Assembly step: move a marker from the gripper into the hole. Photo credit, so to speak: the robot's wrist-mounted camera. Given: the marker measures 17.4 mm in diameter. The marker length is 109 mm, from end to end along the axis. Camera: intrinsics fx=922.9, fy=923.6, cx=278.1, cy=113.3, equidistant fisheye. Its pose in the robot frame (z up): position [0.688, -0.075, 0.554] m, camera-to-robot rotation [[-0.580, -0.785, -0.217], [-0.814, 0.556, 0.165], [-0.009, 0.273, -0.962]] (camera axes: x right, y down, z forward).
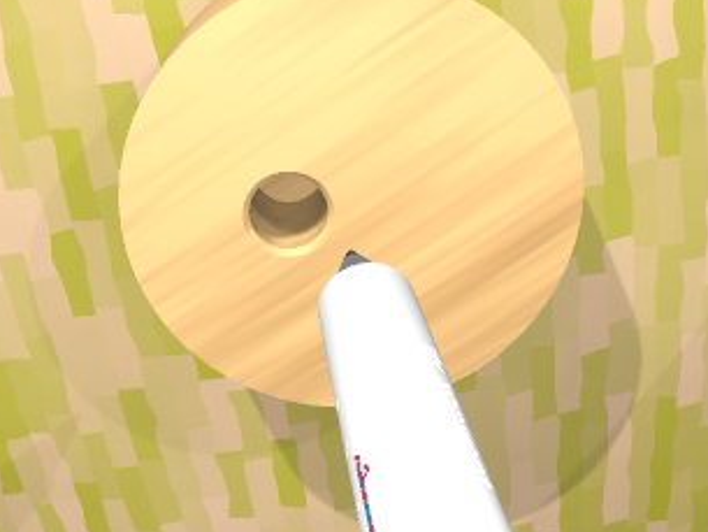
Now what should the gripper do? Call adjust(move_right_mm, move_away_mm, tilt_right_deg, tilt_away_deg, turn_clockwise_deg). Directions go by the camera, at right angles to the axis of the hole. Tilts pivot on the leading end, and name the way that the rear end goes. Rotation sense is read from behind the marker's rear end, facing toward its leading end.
adjust(-12.9, 9.0, -4, -1, 0)
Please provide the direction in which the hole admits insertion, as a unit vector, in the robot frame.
[0.00, 0.00, -1.00]
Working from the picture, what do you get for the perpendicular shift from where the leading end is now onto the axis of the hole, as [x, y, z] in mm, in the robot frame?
[-1.2, 15.7, 0.0]
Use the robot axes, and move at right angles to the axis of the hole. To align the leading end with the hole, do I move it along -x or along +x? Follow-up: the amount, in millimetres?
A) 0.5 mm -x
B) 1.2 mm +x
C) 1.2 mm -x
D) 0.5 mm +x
C
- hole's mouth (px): [288, 214]
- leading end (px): [350, 254]
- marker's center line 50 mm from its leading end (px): [393, 393]
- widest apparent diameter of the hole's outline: 80 px
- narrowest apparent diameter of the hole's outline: 73 px
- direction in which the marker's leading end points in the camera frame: [-0.06, -0.28, 0.96]
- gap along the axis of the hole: 45.4 mm
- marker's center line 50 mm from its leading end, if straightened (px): [371, 392]
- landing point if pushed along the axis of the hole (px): [338, 176]
